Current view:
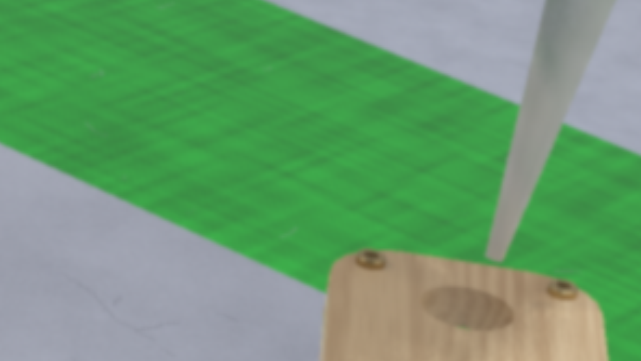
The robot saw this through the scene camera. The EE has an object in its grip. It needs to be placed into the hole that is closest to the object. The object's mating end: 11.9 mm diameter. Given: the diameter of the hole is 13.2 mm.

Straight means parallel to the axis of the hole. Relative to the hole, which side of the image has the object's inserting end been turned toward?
Left
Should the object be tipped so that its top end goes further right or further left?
left
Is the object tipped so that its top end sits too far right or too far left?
right
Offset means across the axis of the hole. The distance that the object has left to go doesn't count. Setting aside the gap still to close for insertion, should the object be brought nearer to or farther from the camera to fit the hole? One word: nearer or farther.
nearer
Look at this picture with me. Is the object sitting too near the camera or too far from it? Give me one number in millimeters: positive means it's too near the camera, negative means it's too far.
-2 mm
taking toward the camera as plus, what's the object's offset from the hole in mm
-2 mm
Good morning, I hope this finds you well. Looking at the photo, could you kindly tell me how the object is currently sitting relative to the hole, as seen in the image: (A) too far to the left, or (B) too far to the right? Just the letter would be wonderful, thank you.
B
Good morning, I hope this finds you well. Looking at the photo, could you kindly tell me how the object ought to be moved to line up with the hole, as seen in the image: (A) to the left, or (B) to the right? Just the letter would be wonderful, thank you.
A
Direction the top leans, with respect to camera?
Away from the camera.
